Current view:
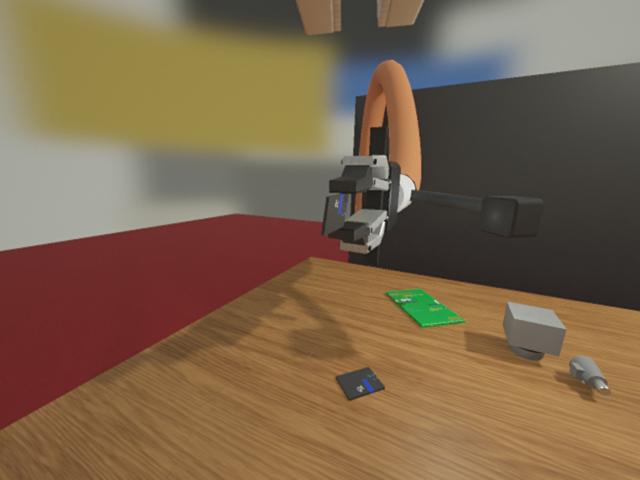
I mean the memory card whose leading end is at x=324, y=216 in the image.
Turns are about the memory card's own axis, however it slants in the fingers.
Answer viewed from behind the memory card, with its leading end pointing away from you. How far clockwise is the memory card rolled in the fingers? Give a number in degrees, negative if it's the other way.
-8.0
